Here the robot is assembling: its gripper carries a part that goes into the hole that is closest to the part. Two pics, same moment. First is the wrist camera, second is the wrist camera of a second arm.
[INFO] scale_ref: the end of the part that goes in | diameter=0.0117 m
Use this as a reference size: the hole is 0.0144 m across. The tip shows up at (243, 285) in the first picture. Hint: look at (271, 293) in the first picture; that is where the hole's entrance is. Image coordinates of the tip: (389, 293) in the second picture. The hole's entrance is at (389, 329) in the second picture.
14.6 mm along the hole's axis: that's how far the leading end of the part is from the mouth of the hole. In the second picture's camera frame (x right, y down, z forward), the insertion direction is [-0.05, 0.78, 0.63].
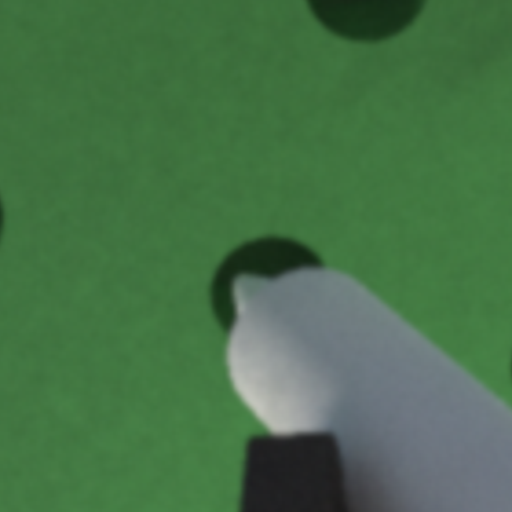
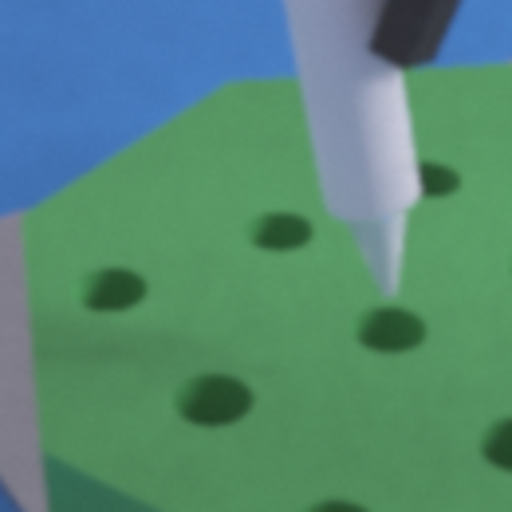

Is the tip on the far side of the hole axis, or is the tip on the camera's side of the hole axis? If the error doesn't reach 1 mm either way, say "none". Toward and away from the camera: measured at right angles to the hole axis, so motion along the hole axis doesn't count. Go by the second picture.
Camera's side
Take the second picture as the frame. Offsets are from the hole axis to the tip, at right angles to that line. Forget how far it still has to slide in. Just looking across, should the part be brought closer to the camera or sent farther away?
farther away
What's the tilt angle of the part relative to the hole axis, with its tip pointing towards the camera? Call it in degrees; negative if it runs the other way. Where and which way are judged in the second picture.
+6
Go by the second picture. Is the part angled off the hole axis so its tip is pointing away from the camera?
No
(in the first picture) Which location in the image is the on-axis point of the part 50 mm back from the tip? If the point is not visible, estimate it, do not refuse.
(436, 471)
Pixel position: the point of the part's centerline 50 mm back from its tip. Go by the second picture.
(341, 28)
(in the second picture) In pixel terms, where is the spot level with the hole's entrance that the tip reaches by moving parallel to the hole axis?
(385, 357)
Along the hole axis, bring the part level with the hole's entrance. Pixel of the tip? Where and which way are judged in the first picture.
(231, 237)
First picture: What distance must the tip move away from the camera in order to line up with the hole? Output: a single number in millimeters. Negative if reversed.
+8
